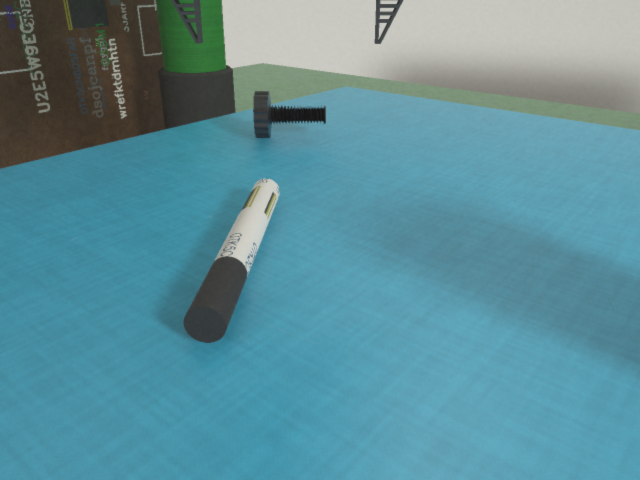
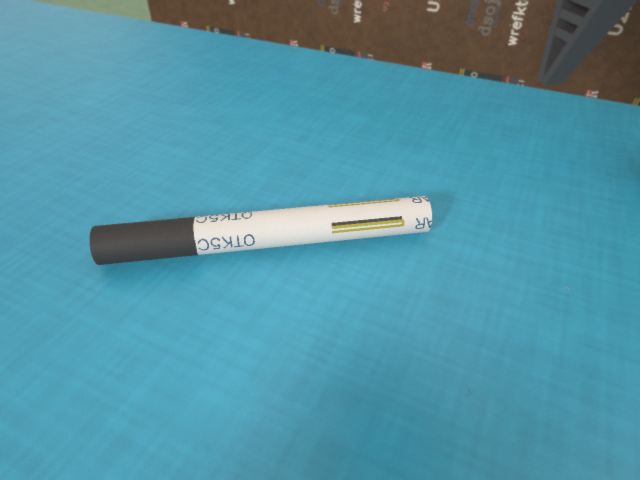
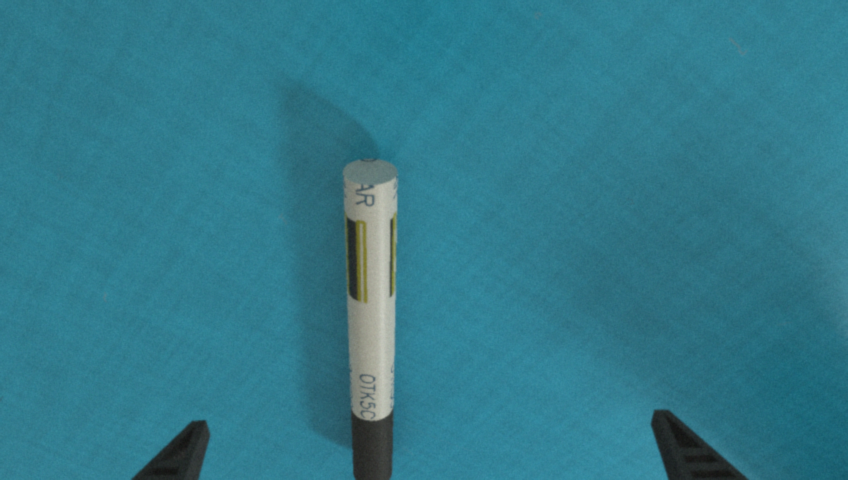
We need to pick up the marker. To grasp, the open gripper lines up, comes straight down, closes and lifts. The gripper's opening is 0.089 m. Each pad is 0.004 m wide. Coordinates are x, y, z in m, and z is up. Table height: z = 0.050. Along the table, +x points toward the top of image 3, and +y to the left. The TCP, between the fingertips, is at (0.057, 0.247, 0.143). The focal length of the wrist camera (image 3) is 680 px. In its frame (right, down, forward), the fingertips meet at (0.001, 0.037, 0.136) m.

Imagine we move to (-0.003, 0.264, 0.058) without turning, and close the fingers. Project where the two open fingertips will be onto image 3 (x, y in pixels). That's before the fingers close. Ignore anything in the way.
(249, 348) and (501, 342)

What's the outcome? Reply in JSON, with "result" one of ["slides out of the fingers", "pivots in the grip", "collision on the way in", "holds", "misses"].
{"result": "holds"}
